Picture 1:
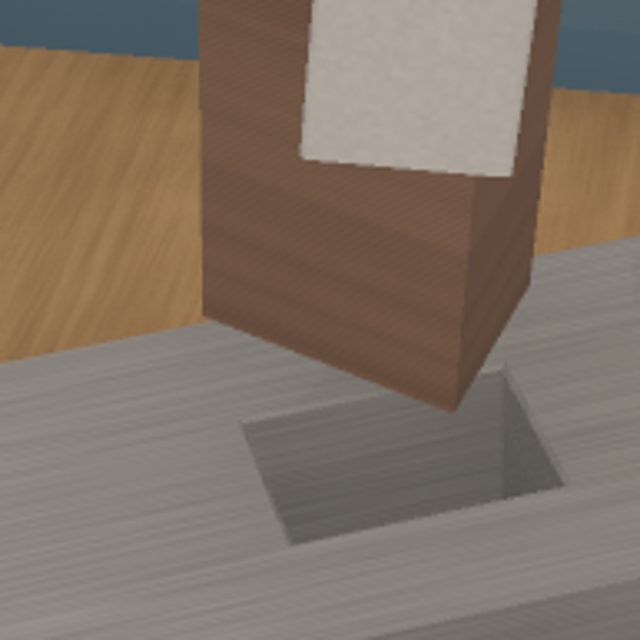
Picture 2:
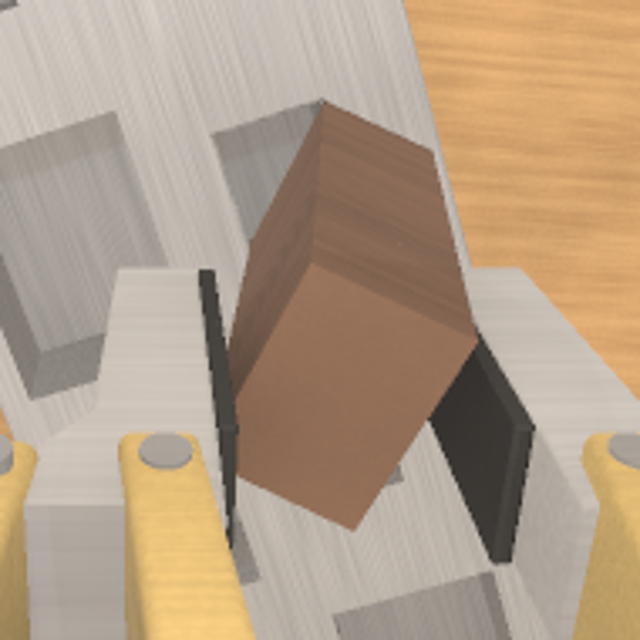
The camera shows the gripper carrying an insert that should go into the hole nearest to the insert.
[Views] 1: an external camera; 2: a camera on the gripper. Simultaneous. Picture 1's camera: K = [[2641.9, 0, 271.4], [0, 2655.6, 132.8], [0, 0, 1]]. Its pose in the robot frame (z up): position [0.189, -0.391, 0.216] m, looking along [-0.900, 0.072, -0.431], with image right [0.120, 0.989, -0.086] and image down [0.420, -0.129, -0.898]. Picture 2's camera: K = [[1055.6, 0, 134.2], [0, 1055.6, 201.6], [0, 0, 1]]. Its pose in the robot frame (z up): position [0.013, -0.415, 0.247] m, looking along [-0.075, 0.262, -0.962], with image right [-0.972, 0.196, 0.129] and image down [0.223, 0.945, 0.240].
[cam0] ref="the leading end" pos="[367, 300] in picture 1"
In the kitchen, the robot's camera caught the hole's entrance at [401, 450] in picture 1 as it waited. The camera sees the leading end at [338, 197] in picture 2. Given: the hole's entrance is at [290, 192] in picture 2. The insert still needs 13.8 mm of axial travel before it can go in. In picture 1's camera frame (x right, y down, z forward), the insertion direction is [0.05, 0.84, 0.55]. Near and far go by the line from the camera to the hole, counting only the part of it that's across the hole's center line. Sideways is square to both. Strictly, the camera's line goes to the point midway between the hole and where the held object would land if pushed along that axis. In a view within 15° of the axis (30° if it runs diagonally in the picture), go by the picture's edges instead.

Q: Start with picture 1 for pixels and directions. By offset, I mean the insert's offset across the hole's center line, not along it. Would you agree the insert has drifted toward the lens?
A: No
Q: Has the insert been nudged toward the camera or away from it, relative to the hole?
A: Away from it
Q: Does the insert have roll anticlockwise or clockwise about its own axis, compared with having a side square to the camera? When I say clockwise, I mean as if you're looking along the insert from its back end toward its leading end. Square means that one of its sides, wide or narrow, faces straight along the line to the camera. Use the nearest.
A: Clockwise
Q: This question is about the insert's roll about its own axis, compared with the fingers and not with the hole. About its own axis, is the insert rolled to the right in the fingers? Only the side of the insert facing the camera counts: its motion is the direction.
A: No
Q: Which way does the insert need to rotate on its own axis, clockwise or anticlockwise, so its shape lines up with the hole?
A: Anticlockwise
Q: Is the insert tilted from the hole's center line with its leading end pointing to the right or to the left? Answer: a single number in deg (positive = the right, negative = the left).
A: -4
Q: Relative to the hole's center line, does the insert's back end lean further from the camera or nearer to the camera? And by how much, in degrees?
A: Nearer, 11°
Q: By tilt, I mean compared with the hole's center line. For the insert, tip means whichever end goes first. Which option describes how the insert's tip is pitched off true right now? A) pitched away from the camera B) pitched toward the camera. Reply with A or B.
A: A
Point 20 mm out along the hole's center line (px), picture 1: [395, 283]
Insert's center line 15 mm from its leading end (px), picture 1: [372, 190]
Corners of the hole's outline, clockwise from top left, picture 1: [243, 419], [501, 365], [565, 482], [292, 541]
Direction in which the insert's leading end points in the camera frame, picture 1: [-0.01, 0.72, 0.70]
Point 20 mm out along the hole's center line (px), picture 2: [308, 228]
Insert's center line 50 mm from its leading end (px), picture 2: [334, 350]
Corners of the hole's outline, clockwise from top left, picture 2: [214, 136], [322, 101], [363, 246], [259, 279]
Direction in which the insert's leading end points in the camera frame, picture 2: [0.19, -0.35, 0.92]
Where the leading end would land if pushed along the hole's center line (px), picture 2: [323, 174]
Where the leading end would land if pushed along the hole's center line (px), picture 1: [371, 413]
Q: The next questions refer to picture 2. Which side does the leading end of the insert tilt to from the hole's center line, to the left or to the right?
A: Right
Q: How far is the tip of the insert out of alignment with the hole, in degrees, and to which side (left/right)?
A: 11 degrees, right
